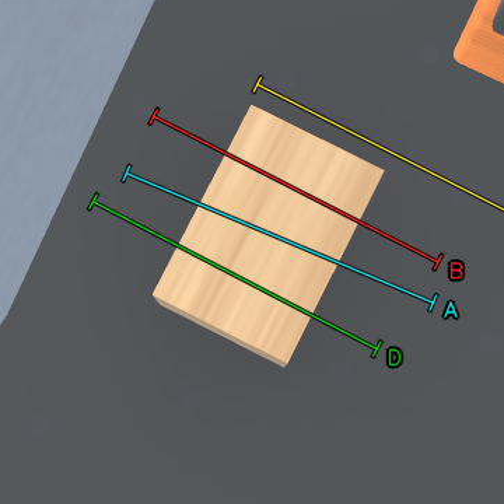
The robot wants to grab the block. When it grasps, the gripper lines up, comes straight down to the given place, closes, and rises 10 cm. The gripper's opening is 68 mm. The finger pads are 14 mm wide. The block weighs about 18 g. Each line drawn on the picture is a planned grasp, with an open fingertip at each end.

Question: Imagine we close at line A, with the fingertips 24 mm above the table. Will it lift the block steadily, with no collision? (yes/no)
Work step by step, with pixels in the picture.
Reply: Open fingertips: (126, 173) and (433, 302)
Way in: clear.
Between the pads: nothing. They close 3 mm short of it.
Answer: no
